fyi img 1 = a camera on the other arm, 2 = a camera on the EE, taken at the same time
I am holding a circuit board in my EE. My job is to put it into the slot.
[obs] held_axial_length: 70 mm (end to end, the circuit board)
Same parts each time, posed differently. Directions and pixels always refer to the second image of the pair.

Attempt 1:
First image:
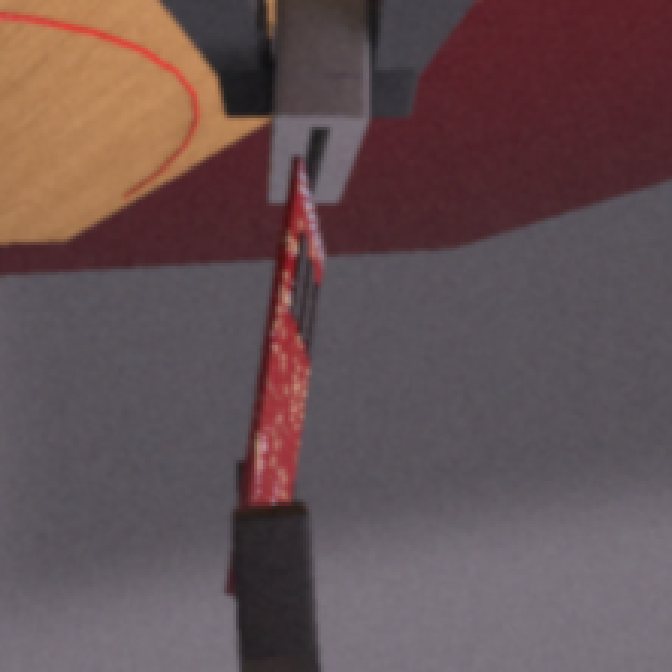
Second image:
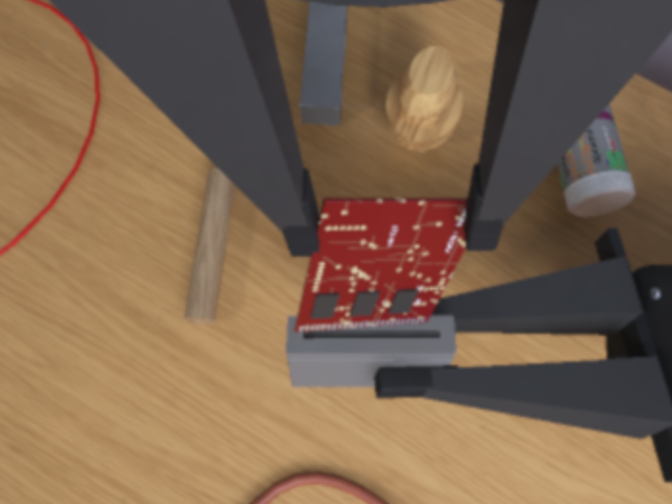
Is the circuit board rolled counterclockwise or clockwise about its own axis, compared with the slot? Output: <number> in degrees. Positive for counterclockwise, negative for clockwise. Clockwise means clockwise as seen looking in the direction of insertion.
9.3
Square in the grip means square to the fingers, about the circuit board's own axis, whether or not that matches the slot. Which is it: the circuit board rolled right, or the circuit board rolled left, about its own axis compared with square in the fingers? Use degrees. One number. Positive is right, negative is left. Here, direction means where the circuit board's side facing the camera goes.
10.9
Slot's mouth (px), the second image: x=372, y=334
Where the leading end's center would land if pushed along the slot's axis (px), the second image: x=361, y=333
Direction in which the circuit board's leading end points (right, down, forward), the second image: [-0.25, 0.61, 0.75]

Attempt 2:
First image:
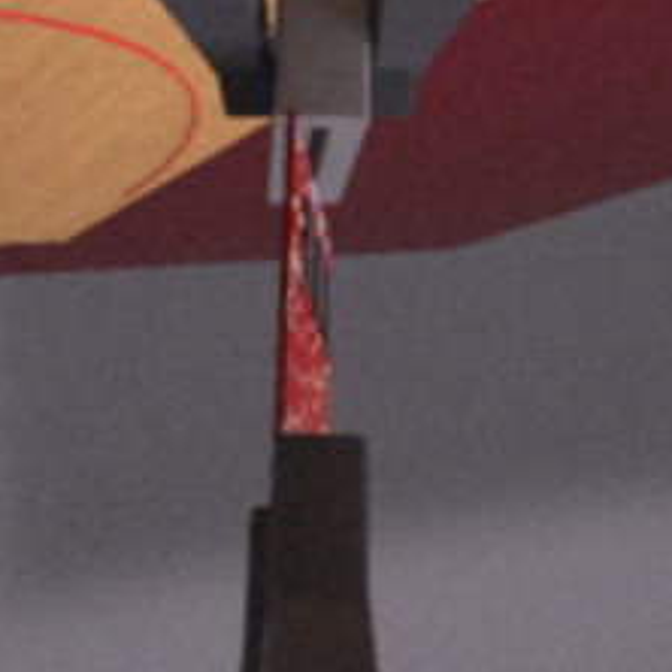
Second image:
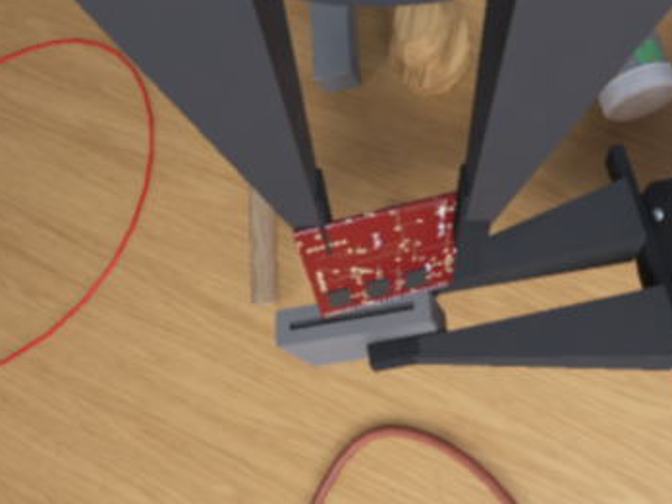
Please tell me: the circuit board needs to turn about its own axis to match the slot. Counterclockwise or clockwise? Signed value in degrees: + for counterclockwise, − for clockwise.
-10.4
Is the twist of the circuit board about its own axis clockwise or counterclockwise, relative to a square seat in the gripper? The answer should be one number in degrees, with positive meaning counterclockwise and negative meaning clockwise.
13.5
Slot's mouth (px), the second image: x=350, y=315
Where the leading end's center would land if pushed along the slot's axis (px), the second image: x=391, y=305
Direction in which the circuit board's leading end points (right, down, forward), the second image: [0.00, 0.43, 0.90]
